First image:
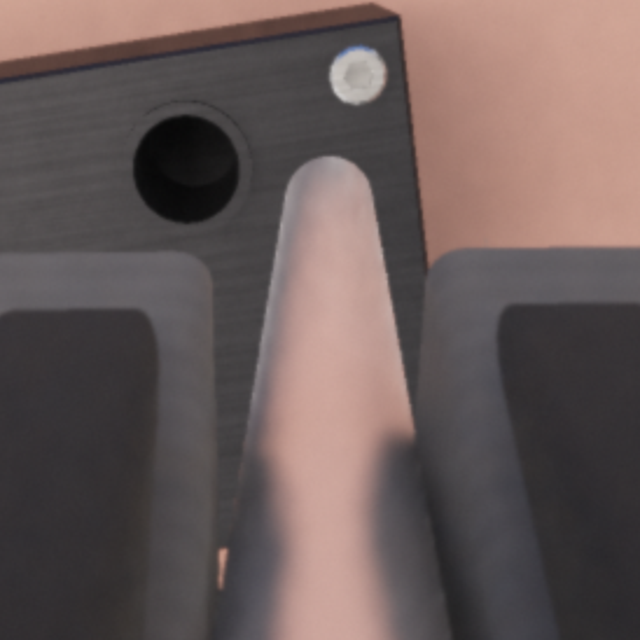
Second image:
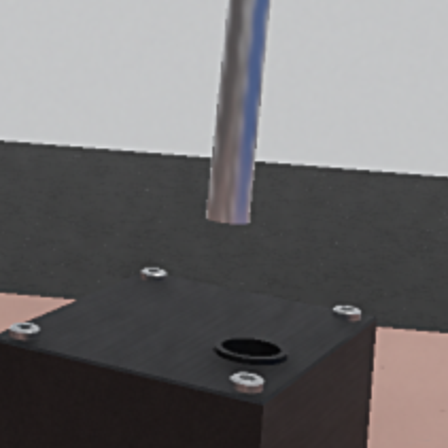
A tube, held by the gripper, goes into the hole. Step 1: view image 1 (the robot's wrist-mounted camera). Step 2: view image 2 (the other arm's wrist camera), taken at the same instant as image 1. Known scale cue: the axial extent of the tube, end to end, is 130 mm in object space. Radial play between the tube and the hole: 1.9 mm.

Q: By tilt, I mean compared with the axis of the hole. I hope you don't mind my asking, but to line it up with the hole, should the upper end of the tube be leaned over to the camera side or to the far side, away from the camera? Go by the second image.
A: Camera side

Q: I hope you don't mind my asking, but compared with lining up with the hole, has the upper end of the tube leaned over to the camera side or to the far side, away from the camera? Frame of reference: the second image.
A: Far side

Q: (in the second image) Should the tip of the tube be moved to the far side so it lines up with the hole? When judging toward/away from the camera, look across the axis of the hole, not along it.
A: yes

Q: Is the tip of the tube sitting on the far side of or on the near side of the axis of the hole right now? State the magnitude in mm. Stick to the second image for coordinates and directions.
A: near side, 13.1 mm

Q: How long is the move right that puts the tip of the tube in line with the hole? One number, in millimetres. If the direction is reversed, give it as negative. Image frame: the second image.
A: 6.5

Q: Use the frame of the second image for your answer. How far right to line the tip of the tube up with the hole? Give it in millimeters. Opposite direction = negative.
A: 6.5

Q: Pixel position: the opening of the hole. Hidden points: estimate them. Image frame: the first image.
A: (186, 169)

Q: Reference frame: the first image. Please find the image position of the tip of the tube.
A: (328, 200)

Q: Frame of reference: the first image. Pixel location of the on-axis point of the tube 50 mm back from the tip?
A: (329, 317)

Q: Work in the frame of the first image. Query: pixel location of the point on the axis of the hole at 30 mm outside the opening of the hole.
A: (175, 212)

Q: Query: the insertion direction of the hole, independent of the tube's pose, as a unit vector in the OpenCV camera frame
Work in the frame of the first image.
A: [0.00, -0.35, 0.94]

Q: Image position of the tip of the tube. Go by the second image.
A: (227, 219)

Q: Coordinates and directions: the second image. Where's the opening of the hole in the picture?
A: (251, 347)

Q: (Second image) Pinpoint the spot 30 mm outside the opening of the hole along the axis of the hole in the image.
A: (262, 200)

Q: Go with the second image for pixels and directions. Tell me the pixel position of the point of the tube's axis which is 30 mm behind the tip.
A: (242, 64)

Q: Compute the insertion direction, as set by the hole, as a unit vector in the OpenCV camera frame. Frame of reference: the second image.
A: [-0.07, 1.00, 0.04]

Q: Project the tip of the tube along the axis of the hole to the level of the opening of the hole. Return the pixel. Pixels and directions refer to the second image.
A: (216, 363)

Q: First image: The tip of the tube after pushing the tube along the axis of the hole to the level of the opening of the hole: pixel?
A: (315, 162)
